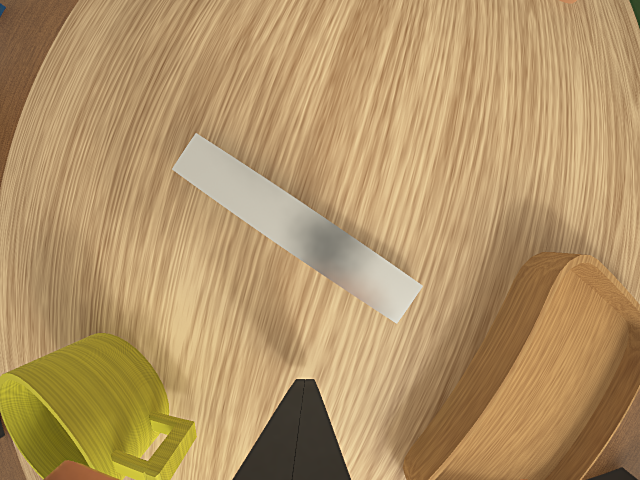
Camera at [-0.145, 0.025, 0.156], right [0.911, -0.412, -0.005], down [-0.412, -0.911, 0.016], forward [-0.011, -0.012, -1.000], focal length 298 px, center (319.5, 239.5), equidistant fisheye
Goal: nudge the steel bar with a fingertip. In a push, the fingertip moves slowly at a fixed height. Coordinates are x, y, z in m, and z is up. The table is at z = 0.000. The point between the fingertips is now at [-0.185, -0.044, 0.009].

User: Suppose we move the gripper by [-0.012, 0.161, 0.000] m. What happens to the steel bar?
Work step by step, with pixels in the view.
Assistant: The push goes from [305, 382] to [169, 125].
In the view, it goes mostly up.
The center of mass is at [293, 225].
The push's line passes left of the center of mass.
Pushing up, left of the center of mass, turns it clockwise.
Answer: It slides, and turns clockwise by about 10° (seen from above).

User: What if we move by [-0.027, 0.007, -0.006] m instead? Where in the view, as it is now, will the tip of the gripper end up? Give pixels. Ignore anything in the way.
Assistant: [257, 383]
